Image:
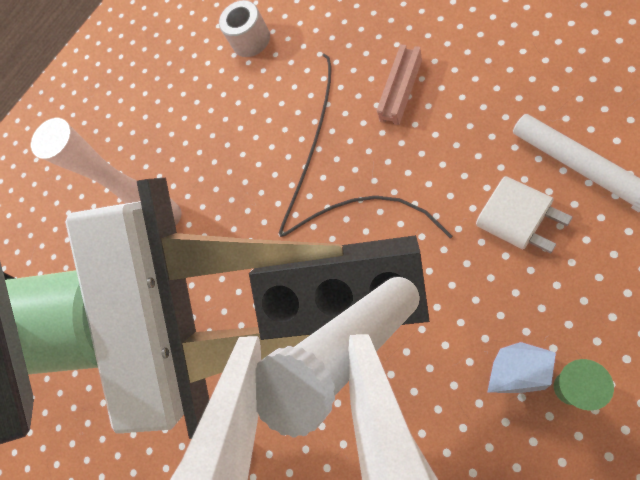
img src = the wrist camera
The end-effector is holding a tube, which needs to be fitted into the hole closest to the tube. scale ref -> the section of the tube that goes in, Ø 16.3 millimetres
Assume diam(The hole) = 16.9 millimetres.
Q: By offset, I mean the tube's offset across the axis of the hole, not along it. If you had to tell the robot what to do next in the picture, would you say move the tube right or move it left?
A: I'd say move it left.

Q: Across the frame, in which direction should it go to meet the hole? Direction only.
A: left

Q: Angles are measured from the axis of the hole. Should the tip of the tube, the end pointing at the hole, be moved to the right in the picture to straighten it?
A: No

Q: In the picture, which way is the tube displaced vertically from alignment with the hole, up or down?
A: Up
